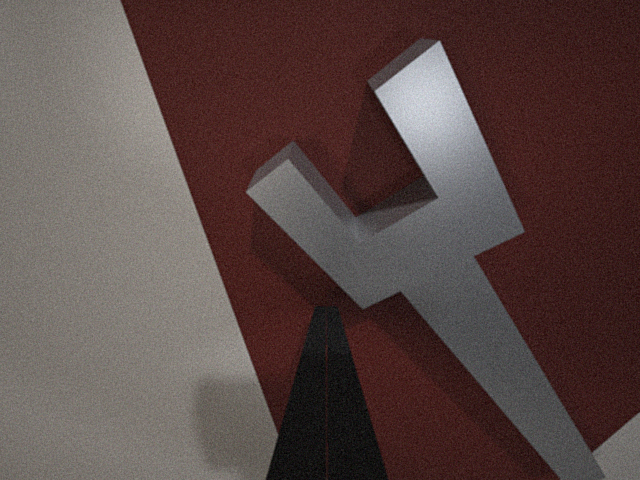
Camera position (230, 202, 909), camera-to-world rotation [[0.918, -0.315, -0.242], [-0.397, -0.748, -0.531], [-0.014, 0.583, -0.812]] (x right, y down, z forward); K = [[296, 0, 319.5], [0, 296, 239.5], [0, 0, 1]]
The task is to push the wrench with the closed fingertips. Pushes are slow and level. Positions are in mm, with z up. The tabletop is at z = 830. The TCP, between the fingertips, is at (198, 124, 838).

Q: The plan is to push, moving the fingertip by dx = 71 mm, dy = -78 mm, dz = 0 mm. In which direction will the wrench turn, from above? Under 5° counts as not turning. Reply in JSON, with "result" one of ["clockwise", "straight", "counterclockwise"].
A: {"result": "straight"}
